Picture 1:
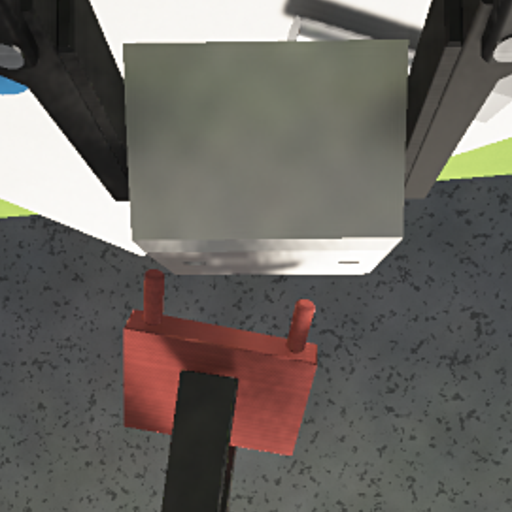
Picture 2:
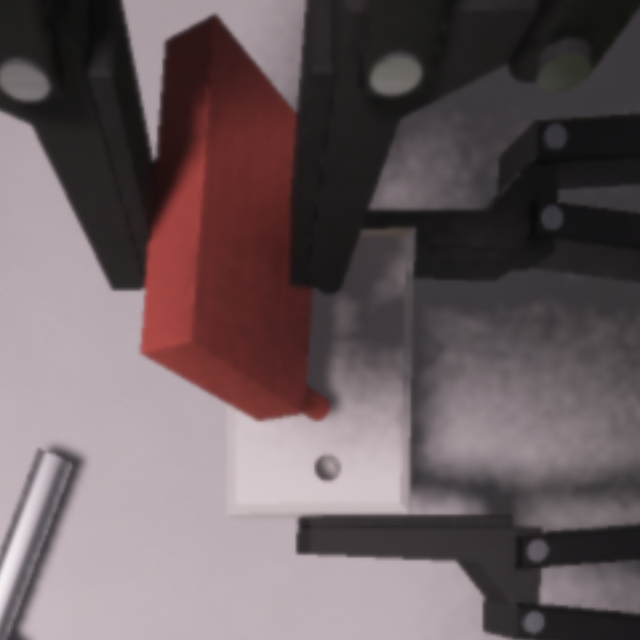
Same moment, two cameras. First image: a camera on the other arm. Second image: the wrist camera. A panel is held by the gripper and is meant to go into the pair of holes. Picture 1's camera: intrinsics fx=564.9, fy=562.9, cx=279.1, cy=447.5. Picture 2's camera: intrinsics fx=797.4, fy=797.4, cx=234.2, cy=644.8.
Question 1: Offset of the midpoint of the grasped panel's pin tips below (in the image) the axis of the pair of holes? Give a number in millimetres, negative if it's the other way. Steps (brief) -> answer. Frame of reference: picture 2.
Leading end at (327, 317), pair of holes at (328, 375)
Gap along the axis ≈ 5.0 mm
Pushed straight in, it lands at (325, 325)
Its miss has a component of 50.3 px up in the image
Scale that way ≈ 5.74 px/mm
Offset = 50.3 / 5.74 = 8.8 mm
Answer: -8.8
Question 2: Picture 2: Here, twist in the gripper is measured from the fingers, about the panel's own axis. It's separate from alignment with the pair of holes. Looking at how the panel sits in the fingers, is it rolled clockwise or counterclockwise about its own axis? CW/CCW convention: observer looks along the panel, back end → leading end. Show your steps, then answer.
Across its leading end, its midline runs from (320, 422) to (333, 214)
Square in the fingers, that would run from (328, 420) to (325, 217)
So it's rolled about 5° clockwise
Answer: Clockwise
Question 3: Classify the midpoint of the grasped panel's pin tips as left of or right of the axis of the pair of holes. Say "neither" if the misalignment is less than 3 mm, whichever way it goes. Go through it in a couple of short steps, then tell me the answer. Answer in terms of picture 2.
Leading end at (327, 317), pair of holes at (328, 375)
Gap along the axis ≈ 5.0 mm
Pushed straight in, it lands at (325, 325)
Its miss has a component of 4.2 px left
Scale that way ≈ 5.54 px/mm
Offset = 4.2 / 5.54 = 0.8 mm
Answer: neither
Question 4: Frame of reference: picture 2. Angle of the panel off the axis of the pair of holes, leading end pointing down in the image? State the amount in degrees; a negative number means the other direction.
11
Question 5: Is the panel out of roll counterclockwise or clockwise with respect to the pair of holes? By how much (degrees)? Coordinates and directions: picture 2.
Clockwise, 1°
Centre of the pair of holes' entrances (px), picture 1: (271, 262)
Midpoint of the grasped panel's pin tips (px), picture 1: (231, 287)
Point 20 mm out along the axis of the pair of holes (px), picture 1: (272, 357)
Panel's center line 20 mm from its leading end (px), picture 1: (220, 363)
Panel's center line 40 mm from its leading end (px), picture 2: (184, 191)
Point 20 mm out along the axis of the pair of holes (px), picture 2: (337, 349)
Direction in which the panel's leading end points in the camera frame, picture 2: [0.57, 0.09, 0.82]
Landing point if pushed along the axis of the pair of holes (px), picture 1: (230, 263)
